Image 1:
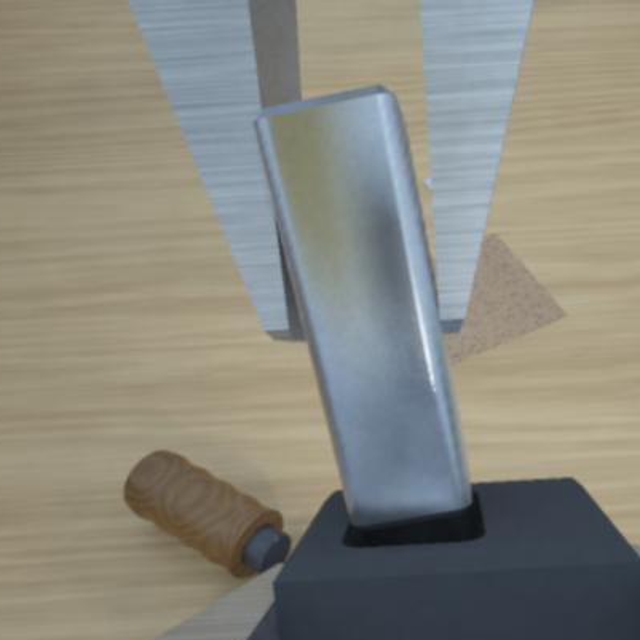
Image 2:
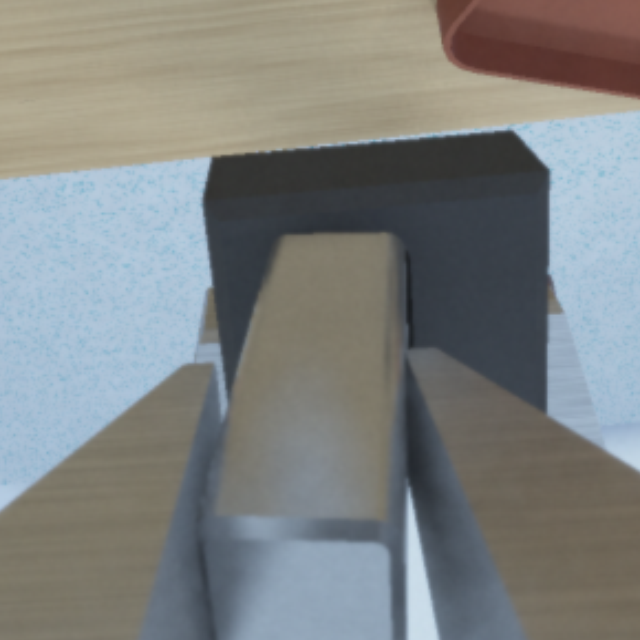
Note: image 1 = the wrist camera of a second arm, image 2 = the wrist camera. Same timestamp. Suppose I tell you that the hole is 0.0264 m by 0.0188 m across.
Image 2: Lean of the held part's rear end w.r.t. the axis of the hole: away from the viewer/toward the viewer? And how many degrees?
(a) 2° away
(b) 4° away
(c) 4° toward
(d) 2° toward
b
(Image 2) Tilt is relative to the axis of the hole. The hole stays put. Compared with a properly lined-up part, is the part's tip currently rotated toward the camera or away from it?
The tip is rotated 4° toward the camera.
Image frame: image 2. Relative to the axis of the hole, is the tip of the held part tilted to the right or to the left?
right
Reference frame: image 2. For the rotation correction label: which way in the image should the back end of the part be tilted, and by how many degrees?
Right, 8°
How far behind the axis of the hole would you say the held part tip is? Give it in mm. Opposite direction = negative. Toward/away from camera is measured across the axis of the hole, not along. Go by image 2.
-4.0
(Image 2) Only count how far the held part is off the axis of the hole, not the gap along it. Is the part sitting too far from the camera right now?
No
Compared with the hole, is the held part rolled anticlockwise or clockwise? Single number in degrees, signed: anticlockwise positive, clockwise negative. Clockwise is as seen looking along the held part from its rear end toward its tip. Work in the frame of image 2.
-1
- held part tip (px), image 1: (416, 495)
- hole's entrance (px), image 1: (416, 515)
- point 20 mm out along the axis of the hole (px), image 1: (406, 375)
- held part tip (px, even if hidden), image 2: (341, 314)
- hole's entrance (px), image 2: (342, 335)
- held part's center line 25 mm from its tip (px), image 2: (327, 434)
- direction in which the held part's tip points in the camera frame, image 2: [0.11, -0.45, 0.89]
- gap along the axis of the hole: 1.9 mm
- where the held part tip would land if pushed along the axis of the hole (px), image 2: (340, 307)
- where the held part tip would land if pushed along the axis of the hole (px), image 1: (417, 507)
